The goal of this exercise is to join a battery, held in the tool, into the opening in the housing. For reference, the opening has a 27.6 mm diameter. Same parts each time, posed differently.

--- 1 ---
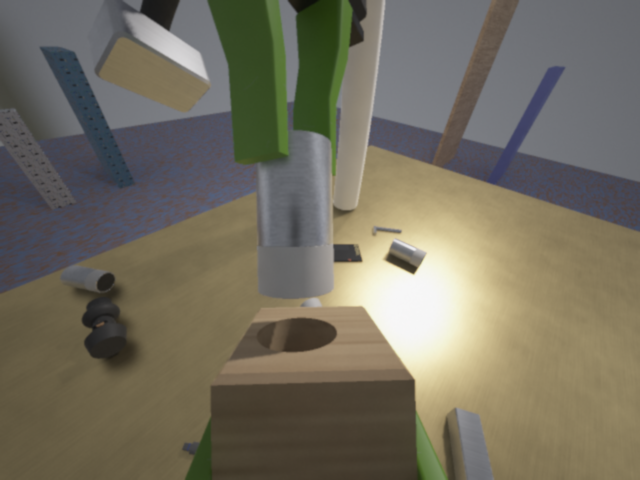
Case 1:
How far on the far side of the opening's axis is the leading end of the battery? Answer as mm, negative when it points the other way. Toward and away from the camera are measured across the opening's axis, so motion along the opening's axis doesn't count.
0.0
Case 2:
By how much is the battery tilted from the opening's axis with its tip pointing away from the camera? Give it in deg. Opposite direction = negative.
0.0
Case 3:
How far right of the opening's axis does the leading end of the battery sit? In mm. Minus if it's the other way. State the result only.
0.0
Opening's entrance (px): (297, 332)

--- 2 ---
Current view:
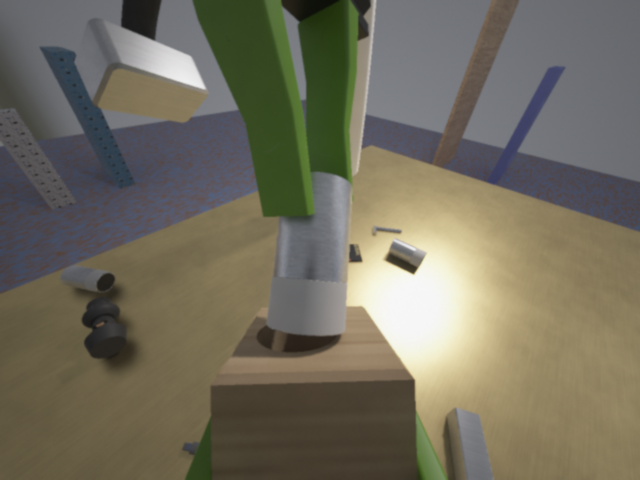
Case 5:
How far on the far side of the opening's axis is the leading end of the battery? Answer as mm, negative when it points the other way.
-3.4
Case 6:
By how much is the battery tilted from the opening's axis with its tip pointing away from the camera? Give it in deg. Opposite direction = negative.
-11.7
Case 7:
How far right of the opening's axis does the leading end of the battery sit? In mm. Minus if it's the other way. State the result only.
2.9
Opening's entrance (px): (297, 332)

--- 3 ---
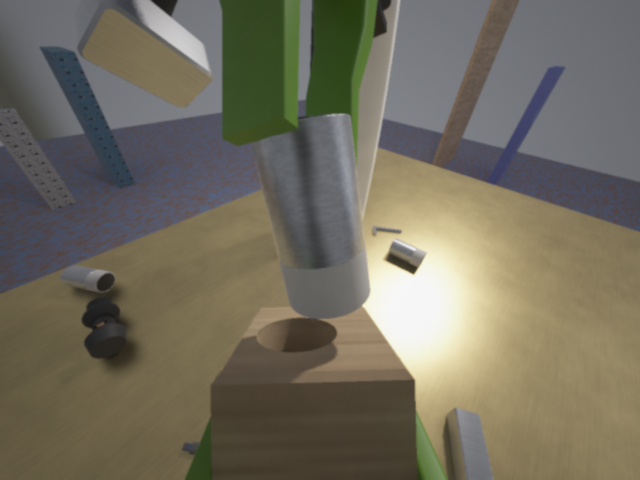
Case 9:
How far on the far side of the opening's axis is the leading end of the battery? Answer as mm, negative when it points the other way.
-6.8
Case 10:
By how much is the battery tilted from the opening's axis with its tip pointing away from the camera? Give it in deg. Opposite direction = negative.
18.0
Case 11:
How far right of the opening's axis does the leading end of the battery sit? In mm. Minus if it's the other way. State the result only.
10.9
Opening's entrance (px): (297, 332)

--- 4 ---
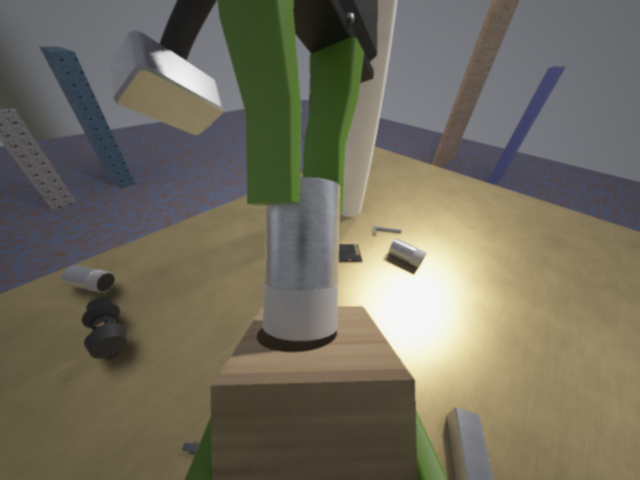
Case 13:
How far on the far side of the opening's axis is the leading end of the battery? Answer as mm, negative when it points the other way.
1.7
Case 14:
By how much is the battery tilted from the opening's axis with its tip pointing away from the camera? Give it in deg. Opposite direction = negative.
-1.5
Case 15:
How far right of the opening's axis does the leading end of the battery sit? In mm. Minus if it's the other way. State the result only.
1.1
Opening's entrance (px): (297, 332)

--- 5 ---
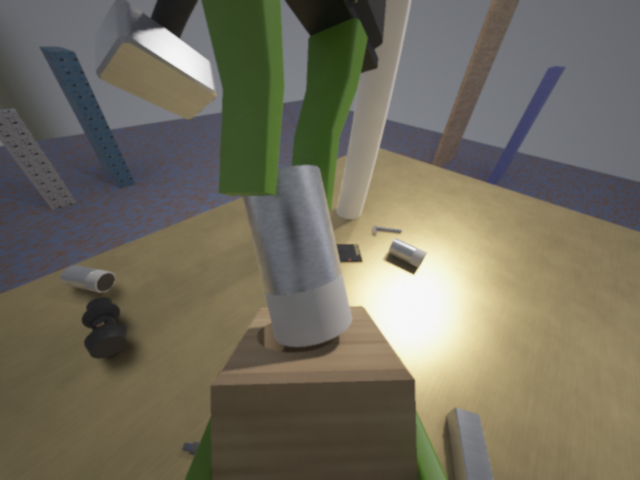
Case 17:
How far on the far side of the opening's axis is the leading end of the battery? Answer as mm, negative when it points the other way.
-4.0
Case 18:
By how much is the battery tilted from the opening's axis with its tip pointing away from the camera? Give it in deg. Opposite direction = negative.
1.5
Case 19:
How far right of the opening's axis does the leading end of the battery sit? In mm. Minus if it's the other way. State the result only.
5.5
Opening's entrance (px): (297, 332)

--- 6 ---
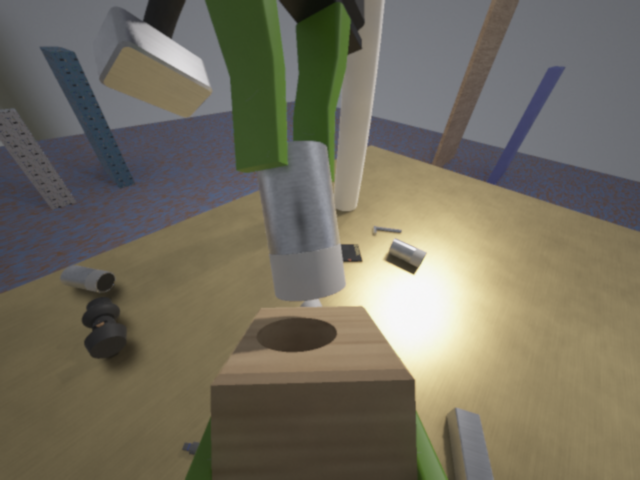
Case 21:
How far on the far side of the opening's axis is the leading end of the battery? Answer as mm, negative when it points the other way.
4.8
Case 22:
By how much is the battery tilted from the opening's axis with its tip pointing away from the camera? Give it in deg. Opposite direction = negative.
2.2
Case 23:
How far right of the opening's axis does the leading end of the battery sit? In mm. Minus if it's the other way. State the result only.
5.1
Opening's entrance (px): (297, 332)

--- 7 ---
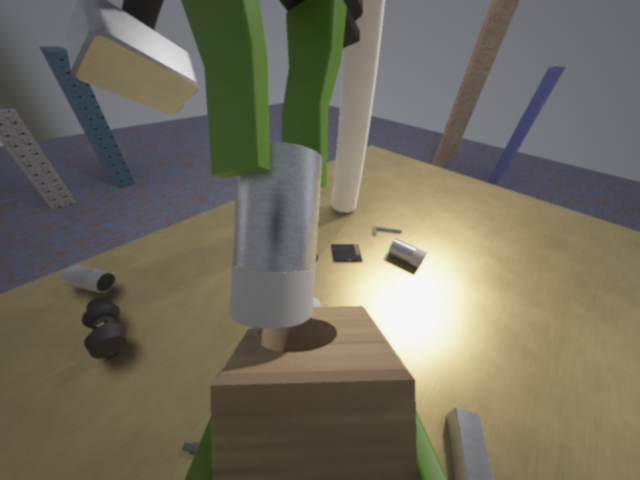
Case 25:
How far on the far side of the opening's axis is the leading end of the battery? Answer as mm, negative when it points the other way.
-5.5
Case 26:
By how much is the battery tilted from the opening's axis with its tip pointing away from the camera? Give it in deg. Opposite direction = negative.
1.6
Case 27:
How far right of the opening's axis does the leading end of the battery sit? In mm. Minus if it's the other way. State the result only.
-8.4
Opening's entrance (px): (297, 332)

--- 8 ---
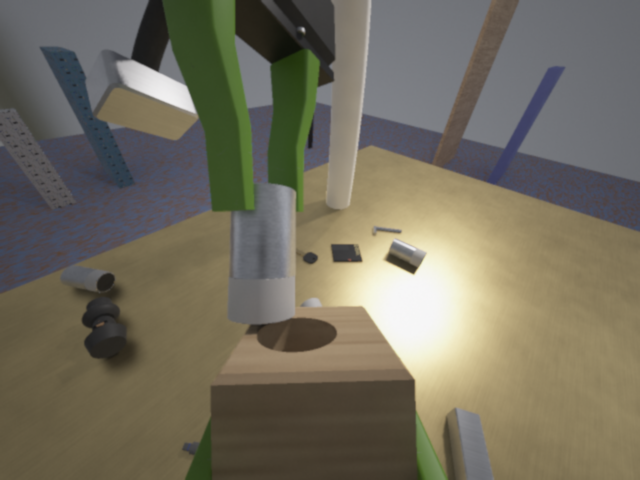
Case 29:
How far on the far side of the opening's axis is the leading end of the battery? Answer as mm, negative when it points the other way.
14.0
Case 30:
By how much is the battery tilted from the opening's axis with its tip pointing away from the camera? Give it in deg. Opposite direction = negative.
-5.0
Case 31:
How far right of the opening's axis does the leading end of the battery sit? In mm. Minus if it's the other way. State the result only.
-12.7
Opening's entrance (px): (297, 332)
